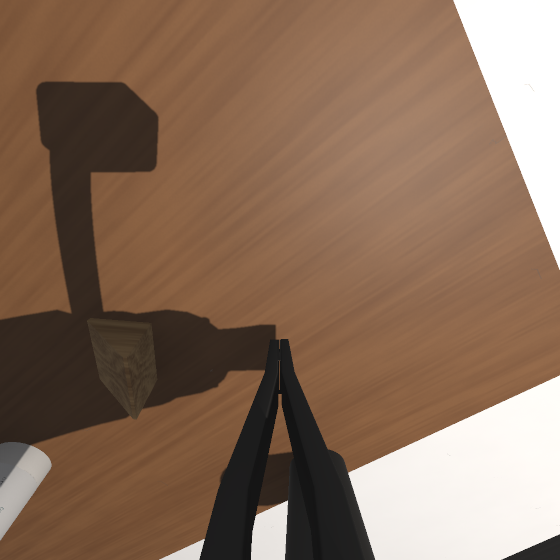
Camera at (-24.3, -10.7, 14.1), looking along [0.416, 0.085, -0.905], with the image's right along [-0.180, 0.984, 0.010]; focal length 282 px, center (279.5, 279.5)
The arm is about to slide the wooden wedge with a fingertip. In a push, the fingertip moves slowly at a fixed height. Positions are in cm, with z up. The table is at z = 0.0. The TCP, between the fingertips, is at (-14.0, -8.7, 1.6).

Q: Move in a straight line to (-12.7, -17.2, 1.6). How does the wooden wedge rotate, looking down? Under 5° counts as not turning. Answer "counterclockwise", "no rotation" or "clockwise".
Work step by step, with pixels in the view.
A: The push goes from (279, 355) to (123, 352).
In the view, it goes mostly left.
The center of mass is at (125, 362). Projected to the push's height, it's at (120, 369).
The push's line passes above the center of mass.
Pushing left, above the center of mass, turns it counterclockwise.
Answer: counterclockwise
